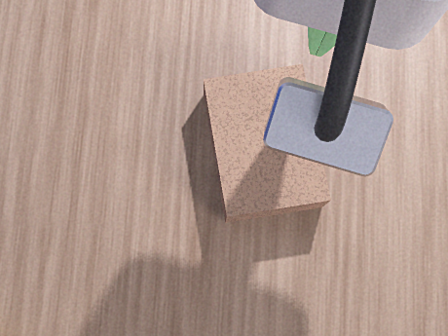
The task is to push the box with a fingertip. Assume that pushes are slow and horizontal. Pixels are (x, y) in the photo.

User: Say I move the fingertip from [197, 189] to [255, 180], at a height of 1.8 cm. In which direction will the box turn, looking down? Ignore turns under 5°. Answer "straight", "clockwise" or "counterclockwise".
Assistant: counterclockwise
